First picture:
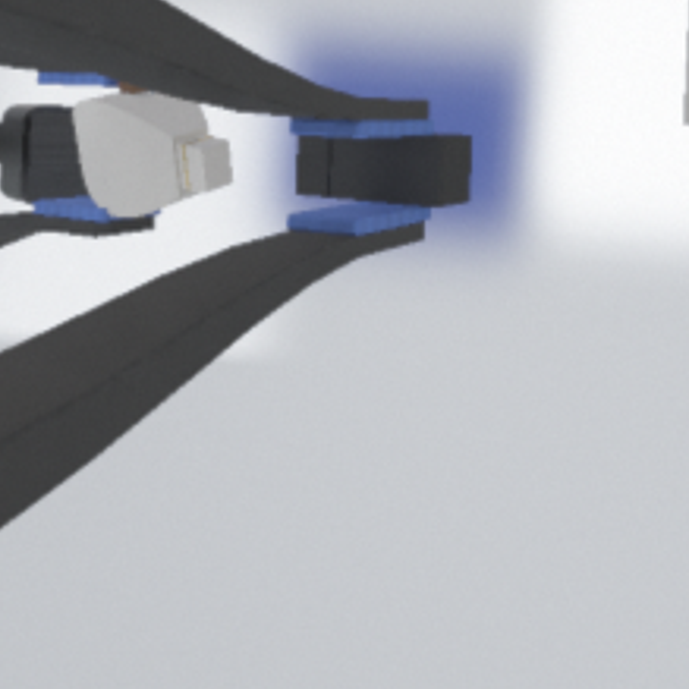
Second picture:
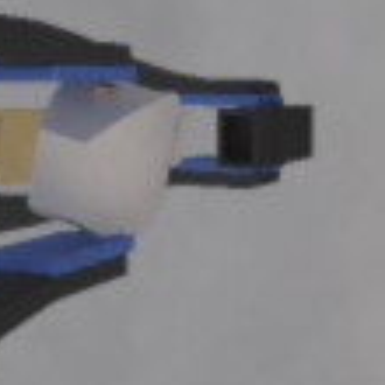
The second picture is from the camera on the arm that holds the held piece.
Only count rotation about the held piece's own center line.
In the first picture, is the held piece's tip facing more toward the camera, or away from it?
toward

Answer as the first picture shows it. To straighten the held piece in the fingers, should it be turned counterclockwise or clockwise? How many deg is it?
clockwise, 14.8°

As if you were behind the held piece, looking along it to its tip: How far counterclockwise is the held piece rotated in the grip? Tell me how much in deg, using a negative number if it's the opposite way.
-14.8

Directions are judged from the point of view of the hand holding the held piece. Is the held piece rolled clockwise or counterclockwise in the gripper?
clockwise
